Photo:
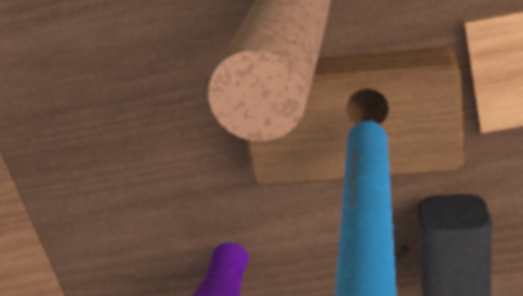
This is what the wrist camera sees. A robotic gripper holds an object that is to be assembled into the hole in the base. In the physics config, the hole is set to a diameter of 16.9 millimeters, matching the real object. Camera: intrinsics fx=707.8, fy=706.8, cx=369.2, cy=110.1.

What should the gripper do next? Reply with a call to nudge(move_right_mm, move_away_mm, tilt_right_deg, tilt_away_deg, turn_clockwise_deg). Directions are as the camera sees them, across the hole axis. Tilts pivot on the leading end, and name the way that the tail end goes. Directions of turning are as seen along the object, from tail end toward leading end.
nudge(0.0, -0.5, 0, 1, 0)
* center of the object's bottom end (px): (367, 115)
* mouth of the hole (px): (367, 108)
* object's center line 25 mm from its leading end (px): (367, 141)
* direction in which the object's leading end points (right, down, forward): [0.00, -0.37, 0.93]
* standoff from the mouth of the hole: 5.3 mm
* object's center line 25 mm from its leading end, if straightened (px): (367, 142)
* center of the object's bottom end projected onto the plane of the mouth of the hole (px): (367, 109)
